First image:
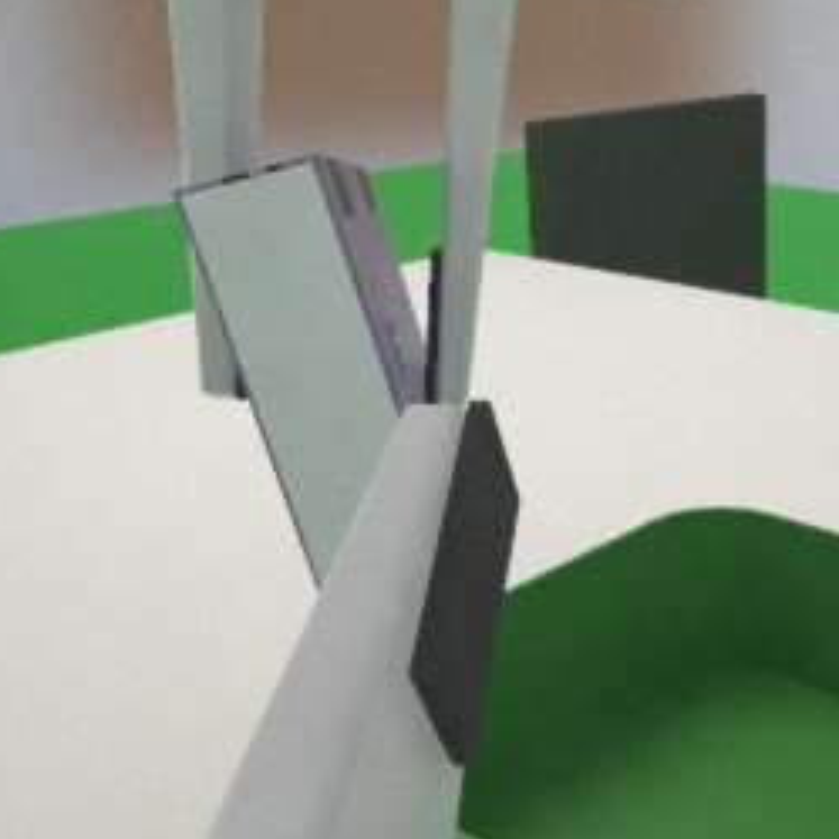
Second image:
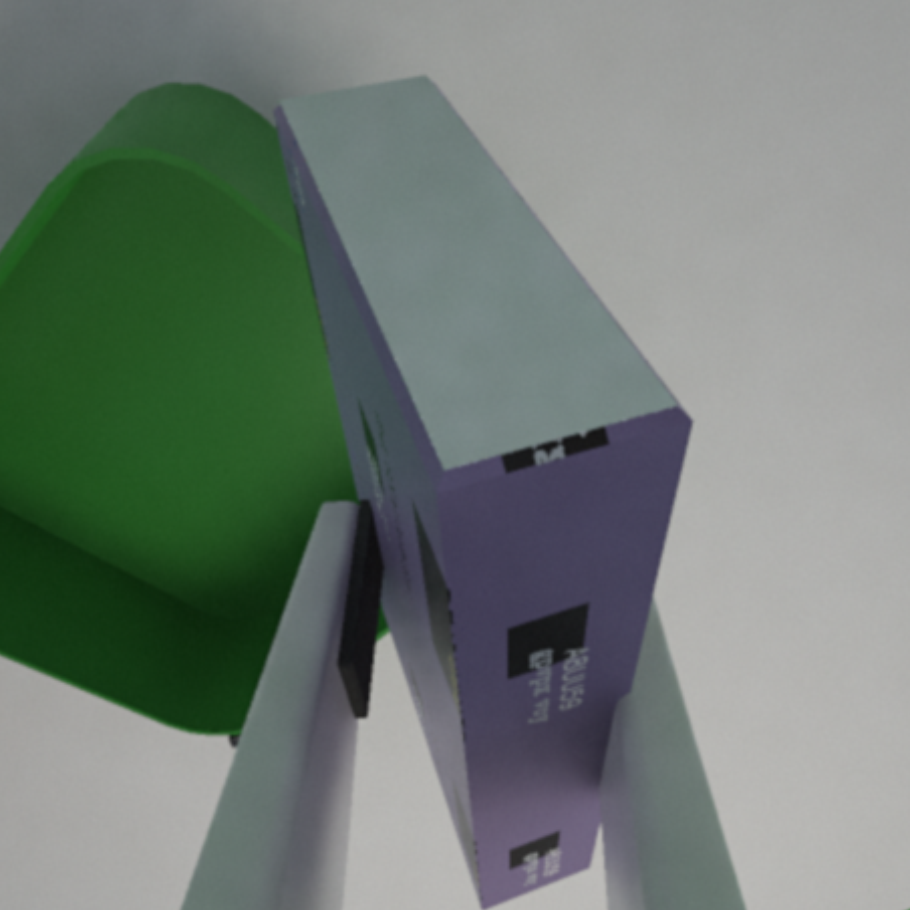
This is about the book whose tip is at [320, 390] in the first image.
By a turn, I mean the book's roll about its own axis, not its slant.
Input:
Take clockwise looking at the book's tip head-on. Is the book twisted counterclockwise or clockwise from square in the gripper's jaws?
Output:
counterclockwise
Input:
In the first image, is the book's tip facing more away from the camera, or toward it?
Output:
toward
